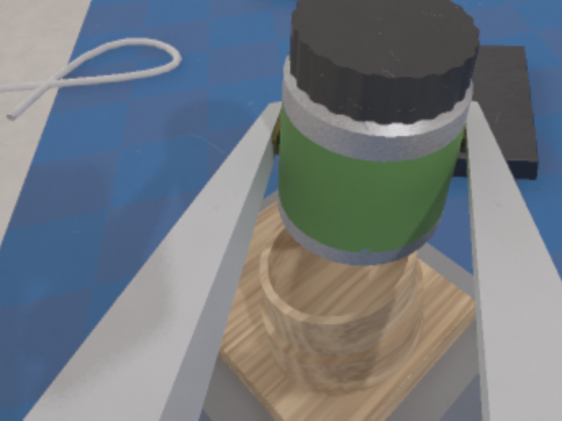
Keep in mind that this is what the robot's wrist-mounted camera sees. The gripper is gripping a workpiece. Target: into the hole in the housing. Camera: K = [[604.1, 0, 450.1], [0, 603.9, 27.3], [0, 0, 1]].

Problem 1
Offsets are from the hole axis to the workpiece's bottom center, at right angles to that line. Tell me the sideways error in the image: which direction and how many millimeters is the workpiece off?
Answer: Right, 8 mm
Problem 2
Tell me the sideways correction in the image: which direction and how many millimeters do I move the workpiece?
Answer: Left, 8 mm
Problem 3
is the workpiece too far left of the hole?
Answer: no
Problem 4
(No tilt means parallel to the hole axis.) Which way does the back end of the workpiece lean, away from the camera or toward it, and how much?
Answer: Toward the camera, 2 degrees.
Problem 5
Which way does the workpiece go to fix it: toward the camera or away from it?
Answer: Away from the camera, 17 mm.
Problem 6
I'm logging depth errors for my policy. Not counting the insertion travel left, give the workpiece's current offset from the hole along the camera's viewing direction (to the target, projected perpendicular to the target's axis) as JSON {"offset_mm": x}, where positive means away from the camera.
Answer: {"offset_mm": -17}
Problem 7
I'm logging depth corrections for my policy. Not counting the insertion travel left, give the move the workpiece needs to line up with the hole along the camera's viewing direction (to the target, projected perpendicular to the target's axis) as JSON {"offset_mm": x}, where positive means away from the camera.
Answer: {"offset_mm": 17}
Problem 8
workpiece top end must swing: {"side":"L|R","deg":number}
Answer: {"side":"L","deg":9}
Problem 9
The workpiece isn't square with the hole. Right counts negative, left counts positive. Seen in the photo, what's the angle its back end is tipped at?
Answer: -9°
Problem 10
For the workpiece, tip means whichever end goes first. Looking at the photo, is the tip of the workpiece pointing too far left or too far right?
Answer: It's pointing too far left.
